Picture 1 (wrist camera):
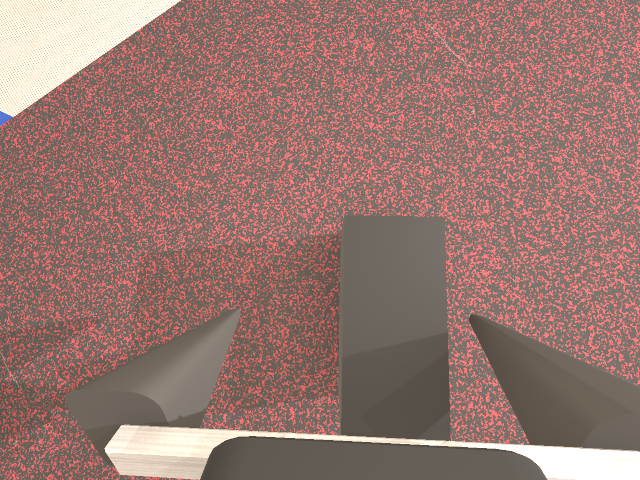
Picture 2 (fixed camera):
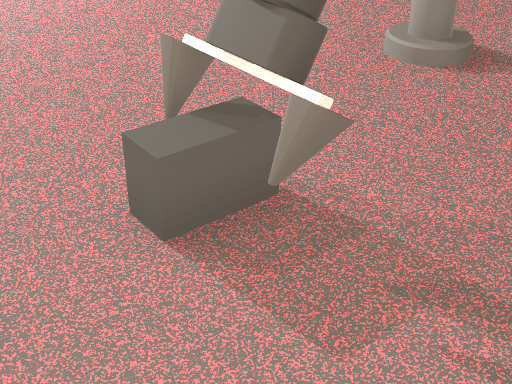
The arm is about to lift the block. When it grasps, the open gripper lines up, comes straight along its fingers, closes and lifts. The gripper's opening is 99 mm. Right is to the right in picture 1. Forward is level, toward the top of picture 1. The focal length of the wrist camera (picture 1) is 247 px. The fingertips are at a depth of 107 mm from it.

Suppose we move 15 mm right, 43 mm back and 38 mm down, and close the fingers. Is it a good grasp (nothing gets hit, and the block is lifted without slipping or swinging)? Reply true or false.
true

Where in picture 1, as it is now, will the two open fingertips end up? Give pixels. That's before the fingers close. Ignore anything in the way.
(288, 376) and (465, 383)

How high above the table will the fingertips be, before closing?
9 mm
